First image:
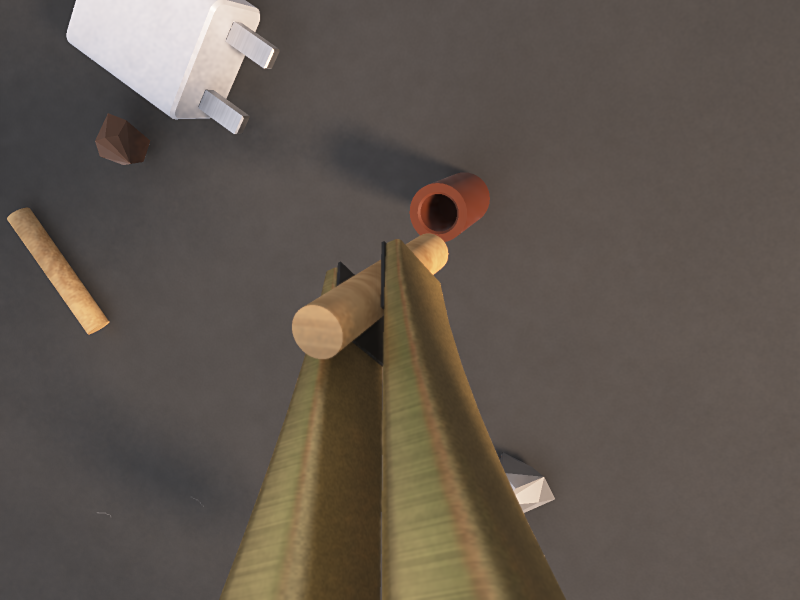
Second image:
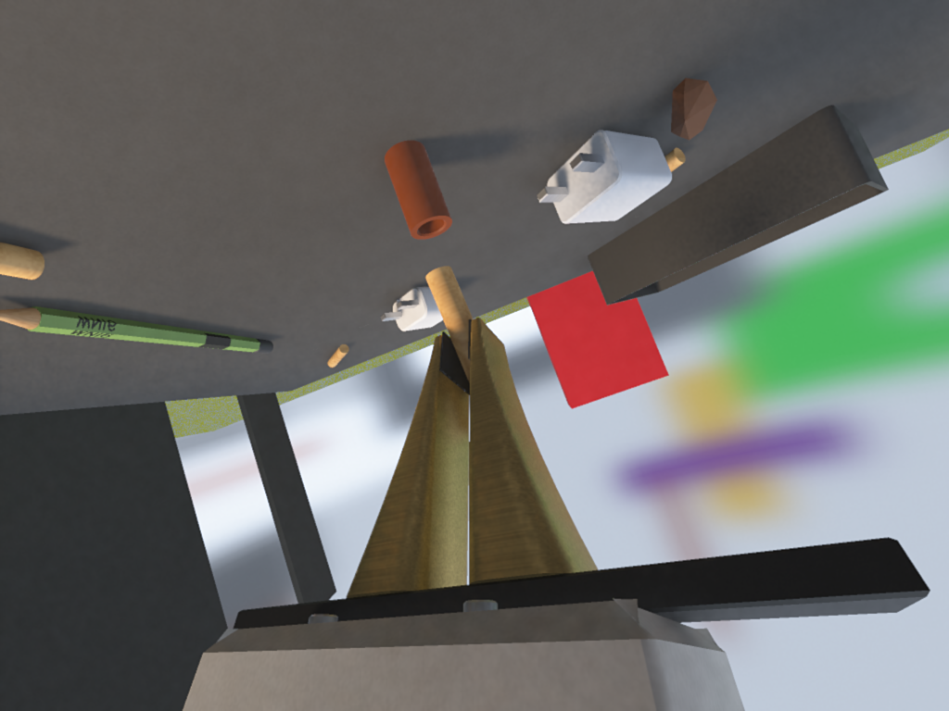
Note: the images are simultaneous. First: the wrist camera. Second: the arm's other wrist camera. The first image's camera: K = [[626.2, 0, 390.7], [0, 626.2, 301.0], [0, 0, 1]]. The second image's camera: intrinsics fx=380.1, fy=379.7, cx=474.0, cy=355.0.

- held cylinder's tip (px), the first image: [429, 252]
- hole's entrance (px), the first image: [437, 213]
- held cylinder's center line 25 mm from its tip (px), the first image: [387, 282]
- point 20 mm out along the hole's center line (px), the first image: [414, 226]
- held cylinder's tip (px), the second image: [438, 273]
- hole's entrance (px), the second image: [431, 228]
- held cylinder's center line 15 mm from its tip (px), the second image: [455, 313]
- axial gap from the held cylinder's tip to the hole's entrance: 1.84 cm
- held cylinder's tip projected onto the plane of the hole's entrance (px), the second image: [420, 223]
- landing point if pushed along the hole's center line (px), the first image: [449, 237]
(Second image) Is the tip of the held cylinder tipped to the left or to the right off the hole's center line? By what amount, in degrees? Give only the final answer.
2.8 degrees left
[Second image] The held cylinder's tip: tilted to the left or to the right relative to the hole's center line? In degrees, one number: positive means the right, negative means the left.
-2.8
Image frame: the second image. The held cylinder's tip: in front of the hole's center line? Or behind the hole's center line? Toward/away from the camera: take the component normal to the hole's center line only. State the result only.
in front
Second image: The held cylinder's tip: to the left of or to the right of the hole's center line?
left
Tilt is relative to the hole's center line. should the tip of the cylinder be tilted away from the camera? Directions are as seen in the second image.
no
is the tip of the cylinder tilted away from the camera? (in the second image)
yes
